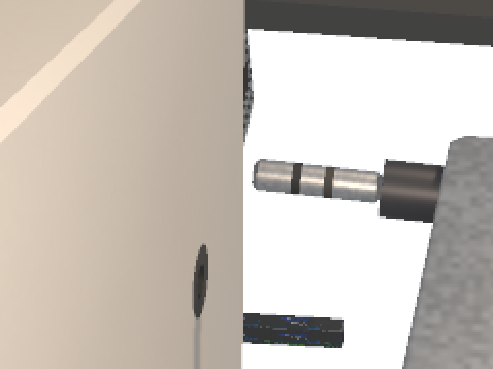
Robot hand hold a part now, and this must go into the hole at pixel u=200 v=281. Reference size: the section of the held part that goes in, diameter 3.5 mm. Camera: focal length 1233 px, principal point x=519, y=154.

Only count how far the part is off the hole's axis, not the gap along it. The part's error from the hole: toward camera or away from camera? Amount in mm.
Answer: Toward camera, 4.6 mm.
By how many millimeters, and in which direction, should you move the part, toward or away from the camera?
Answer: 4.6 mm away from the camera
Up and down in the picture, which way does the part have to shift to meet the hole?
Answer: Down
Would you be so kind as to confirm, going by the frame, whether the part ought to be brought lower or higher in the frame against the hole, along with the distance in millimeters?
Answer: Lower, 12.2 mm
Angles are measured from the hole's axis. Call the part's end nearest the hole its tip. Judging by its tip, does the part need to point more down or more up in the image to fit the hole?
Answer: down
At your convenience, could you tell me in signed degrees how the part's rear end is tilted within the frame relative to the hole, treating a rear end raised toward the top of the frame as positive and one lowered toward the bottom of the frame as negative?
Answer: -3°
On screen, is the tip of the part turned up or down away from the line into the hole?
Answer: up
